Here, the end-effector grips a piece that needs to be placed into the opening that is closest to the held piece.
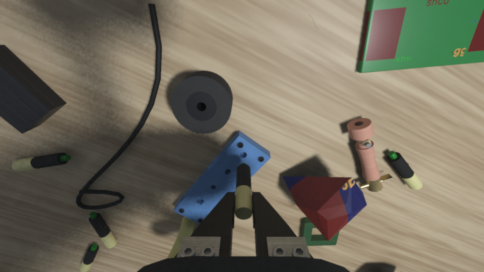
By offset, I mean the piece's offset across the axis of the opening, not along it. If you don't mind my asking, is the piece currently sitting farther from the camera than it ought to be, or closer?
farther
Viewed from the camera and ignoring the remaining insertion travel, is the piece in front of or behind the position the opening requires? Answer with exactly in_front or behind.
behind
